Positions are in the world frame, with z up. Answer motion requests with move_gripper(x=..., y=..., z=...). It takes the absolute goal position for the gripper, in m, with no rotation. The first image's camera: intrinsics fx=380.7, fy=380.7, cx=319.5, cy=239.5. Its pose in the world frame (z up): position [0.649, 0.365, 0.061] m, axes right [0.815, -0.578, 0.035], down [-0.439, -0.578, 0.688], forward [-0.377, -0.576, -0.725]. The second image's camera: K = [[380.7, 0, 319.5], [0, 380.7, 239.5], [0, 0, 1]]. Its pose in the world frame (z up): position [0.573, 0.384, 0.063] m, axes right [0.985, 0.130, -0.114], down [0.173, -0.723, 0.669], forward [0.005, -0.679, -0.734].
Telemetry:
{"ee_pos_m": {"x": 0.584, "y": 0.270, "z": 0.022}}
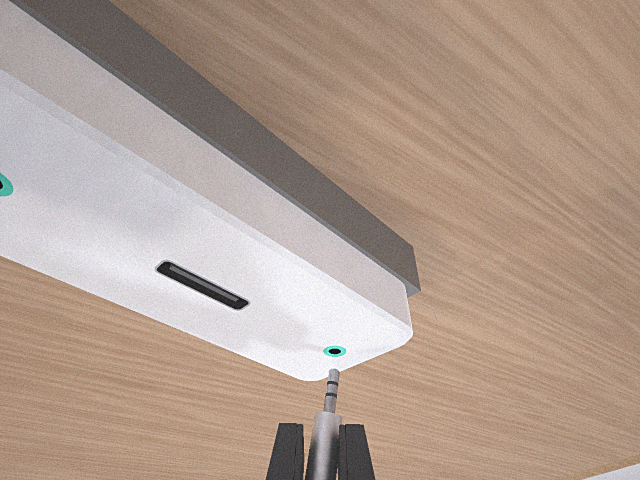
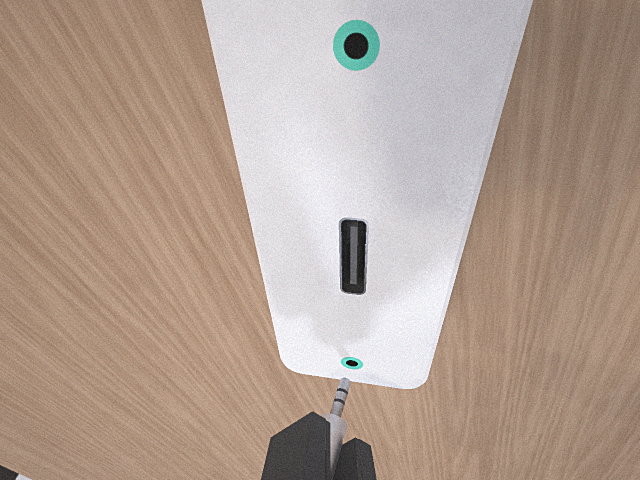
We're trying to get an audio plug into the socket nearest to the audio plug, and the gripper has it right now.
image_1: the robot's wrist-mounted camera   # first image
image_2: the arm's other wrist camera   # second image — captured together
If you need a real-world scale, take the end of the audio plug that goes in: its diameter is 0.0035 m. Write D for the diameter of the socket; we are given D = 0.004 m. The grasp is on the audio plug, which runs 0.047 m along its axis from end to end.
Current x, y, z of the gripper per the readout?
{"x": 0.584, "y": 0.270, "z": 0.022}
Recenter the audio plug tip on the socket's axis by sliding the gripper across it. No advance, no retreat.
move_gripper(x=0.585, y=0.271, z=0.022)
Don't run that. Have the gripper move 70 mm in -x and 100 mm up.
move_gripper(x=0.514, y=0.270, z=0.122)
